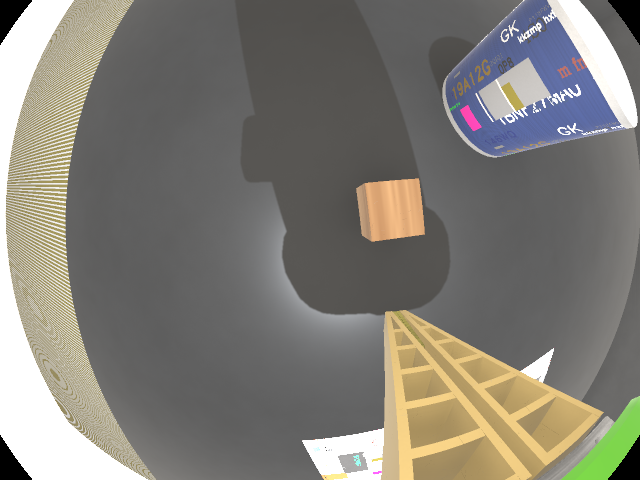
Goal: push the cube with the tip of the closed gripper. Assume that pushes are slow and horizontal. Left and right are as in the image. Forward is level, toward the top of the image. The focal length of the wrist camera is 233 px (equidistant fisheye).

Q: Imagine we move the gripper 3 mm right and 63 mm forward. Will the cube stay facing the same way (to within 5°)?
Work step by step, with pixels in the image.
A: The push goes from [394, 320] to [407, 211].
In the image, it goes mostly up.
The center of mass is at [388, 209].
The push's line passes right of the center of mass.
Pushing up, right of the center of mass, turns it counterclockwise.
Answer: No

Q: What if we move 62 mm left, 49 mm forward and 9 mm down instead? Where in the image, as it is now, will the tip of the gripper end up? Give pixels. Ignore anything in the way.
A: [288, 236]

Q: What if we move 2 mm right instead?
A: [398, 320]

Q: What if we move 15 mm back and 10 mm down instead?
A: [387, 333]

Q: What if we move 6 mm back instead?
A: [393, 329]
